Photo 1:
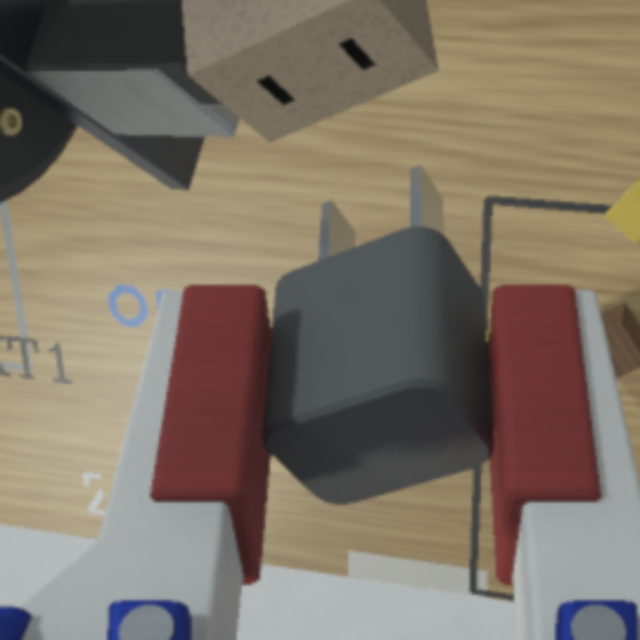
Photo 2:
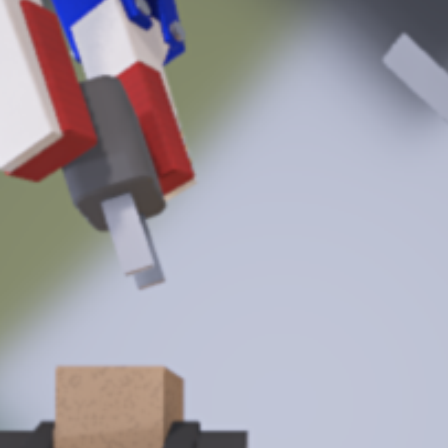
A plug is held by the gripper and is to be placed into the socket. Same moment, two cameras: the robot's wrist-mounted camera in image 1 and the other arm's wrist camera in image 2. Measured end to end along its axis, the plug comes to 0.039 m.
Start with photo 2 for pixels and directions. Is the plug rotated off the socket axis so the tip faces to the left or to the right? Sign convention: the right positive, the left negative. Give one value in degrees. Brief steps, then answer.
Tip at (146, 279)
30 mm back along its center line: (103, 148)
If it were straight, that would be at (148, 140)
The difference has a component of 44.4 px to the left
At about 4.82 px/mm, that's 44.4 / 4.82 = 9.2 mm
Its rear end leans asin(9.2 / 30) = 18° that way, so its tip points to the right
Answer: 18
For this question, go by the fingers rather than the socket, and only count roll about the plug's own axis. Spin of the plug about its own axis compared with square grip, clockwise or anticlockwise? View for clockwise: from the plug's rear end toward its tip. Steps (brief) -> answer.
Across its tip, its midline runs from (132, 283) to (160, 274)
Square in the fingers, that would run from (135, 284) to (157, 273)
So it's rolled about 27° anticlockwise
Answer: Anticlockwise
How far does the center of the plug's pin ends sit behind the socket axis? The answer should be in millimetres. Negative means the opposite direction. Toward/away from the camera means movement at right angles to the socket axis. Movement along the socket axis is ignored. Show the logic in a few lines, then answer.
Photo 2: tip at (146, 279), socket at (126, 373)
Photo 1: tip at (382, 198), socket at (316, 72)
Let g be the gap along the axis, d the offset away from photo 2's camera, and s the offset to the right in photo 2
s ≈ 3.9 mm
In photo 2 it looks 20.0 mm out along the axis: 1.0 g - 0.1 d = 20.0
In photo 1 it looks 6.3 mm across the axis (right is positive): 0.79 d + 0.61 s = 6.3
Solving: g = 20.5 mm, d = 5.0 mm
Answer: 5.0
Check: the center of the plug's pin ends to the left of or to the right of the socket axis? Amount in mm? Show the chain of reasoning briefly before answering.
Tip at (146, 279), socket at (126, 373)
Gap along the axis ≈ 20.6 mm
Pushed straight in, it lands at (145, 376)
Its miss has a component of 19.2 px to the right
Scale that way ≈ 4.98 px/mm
Offset = 19.2 / 4.98 = 3.9 mm
Answer: Right, 3.9 mm
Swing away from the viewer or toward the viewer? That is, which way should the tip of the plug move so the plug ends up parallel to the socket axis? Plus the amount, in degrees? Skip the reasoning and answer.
Away, 5°
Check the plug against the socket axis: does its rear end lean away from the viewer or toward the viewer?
Away
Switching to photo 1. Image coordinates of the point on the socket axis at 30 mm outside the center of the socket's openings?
(342, 270)
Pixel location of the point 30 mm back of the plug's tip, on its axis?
(379, 381)
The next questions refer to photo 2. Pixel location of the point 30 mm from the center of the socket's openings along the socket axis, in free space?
(128, 227)
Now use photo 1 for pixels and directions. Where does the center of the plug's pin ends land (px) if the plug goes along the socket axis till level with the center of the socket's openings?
(362, 67)
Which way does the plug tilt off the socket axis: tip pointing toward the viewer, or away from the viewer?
Away
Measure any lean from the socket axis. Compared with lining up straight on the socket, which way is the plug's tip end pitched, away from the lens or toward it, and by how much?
Away from the lens, 17°
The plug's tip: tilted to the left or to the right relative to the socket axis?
Right
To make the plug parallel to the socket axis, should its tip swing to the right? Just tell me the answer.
No
